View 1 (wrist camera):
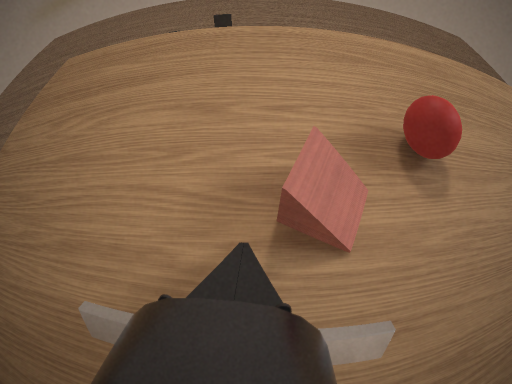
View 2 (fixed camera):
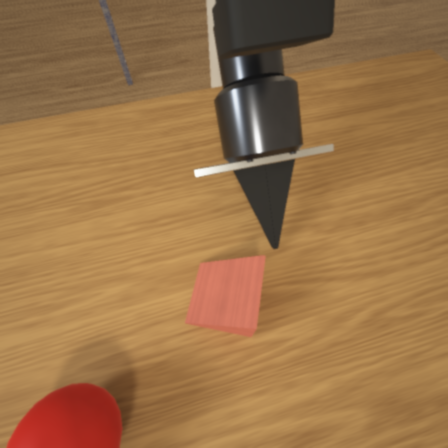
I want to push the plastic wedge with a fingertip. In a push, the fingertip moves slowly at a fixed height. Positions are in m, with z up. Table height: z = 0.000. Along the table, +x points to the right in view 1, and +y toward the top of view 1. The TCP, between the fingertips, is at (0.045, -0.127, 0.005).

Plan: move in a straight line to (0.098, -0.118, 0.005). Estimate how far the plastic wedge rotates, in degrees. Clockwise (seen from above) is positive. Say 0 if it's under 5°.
-17
